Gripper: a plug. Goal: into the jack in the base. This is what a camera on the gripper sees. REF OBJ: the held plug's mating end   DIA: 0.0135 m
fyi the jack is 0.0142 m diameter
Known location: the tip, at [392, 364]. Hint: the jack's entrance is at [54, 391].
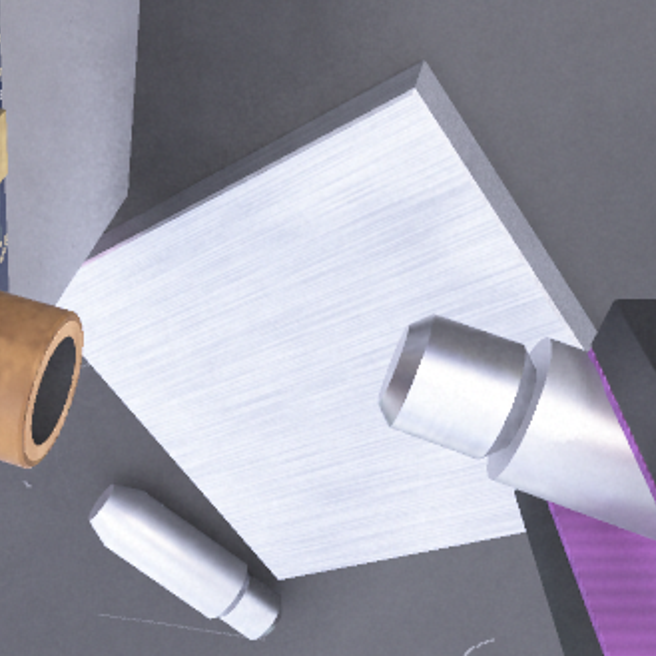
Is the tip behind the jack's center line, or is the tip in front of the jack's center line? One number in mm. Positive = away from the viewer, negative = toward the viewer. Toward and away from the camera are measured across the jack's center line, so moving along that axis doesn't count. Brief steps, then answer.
Tip at [392, 364], jack at [54, 391]
Gap along the axis ≈ 37.9 mm
Pushed straight in, it lands at [79, 278]
Its miss has a component of 6.7 px toward the viewer
Scale that way ≈ 2.26 px/mm
Offset = 6.7 / 2.26 = 3.0 mm
Final answer: -3.0
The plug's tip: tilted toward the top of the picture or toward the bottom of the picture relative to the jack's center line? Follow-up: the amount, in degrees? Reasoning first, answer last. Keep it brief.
Tip at [392, 364]
20 mm back along its center line: [573, 428]
If it were straight, that would be at [580, 415]
The difference has a component of 13.6 px toward the bottom of the picture
At about 9.31 px/mm, that's 13.6 / 9.31 = 1.5 mm
Its back end leans asin(1.5 / 20) = 4° that way, so its tip points toward the top of the picture
Final answer: Up, 4°
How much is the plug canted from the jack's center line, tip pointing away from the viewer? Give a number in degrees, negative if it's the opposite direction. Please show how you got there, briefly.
If it were straight, the plug would be seen about 91° from end-on
It's seen about 95° from end-on
Its back end leans 95 - 91 = 4° away from the viewer, so its tip points toward the viewer
Final answer: -4
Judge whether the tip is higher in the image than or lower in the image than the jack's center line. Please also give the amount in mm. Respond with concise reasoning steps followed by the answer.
Tip at [392, 364], jack at [54, 391]
Gap along the axis ≈ 37.9 mm
Pushed straight in, it lands at [79, 278]
Its miss has a component of 115.0 px toward the top of the picture
Scale that way ≈ 8.15 px/mm
Offset = 115.0 / 8.15 = 14.1 mm
Final answer: Higher, 14.1 mm
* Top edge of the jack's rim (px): [69, 336]
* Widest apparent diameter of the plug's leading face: 85 px
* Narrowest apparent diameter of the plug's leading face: 7 px
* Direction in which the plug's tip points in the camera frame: [-0.92, -0.35, 0.19]
